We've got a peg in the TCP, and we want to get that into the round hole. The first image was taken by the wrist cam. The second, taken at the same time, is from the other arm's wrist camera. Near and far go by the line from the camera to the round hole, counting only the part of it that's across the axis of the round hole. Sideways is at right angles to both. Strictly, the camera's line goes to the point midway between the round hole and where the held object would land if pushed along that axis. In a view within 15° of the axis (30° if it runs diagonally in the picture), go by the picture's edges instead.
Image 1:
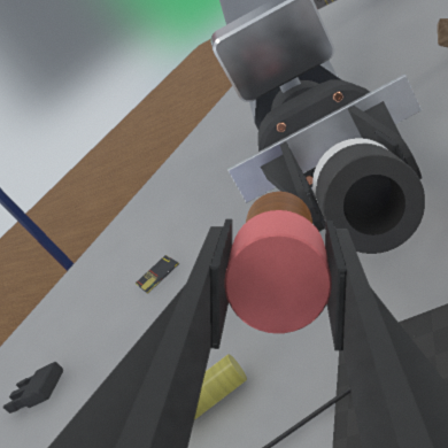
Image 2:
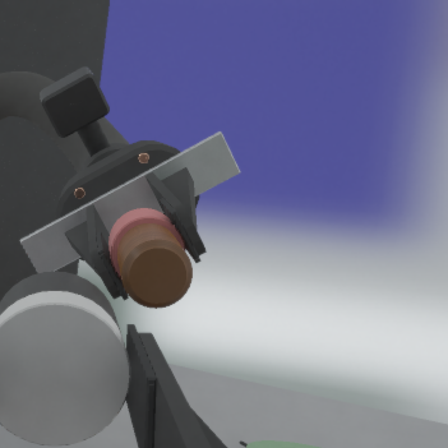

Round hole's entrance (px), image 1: (374, 205)
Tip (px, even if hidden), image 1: (279, 221)
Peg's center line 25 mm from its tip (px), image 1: (278, 248)
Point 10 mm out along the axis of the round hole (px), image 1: (380, 213)
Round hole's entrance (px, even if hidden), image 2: (54, 332)
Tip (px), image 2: (157, 276)
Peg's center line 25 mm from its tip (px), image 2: (149, 257)
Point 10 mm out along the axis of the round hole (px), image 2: (54, 322)
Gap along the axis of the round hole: 0.0111 m
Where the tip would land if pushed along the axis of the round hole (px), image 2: (164, 284)
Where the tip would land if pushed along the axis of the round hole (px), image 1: (277, 212)

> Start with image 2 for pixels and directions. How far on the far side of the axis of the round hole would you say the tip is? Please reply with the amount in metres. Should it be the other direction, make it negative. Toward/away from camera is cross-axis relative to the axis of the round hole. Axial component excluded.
-0.0038

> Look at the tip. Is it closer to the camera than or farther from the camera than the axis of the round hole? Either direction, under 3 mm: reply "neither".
Closer

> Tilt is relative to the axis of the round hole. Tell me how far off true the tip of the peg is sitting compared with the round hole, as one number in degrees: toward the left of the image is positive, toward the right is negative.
3°

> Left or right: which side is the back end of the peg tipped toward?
Right

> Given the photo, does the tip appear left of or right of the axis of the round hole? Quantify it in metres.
0.0306 m right

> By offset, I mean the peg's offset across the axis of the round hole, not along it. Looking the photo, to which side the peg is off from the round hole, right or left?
Right

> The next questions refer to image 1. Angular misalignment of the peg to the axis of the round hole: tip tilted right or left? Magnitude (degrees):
3° right

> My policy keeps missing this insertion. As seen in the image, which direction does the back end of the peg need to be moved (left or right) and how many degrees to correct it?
Right, 3 degrees
